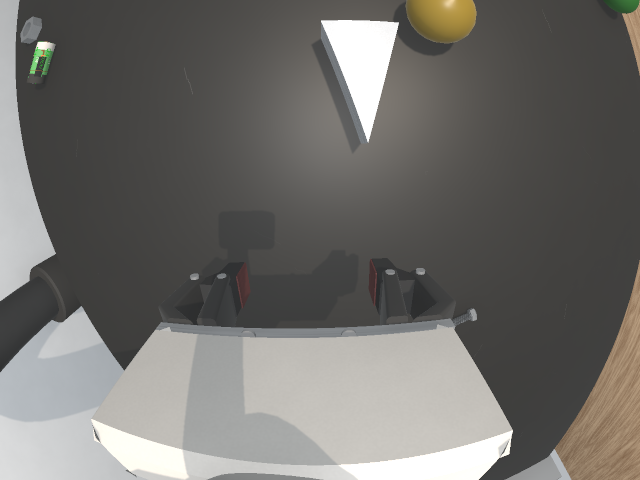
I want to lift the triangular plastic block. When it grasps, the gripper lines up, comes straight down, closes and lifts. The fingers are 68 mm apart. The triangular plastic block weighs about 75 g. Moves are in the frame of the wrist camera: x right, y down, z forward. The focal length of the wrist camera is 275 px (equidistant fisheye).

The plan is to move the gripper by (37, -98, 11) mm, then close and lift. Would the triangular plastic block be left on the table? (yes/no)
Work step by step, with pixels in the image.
Open fingertips: (314, 117) and (417, 119)
Their height above the table: 40 mm
Way in: clear.
Between the pads: nothing. They close 6 mm short of it.
Answer: yes
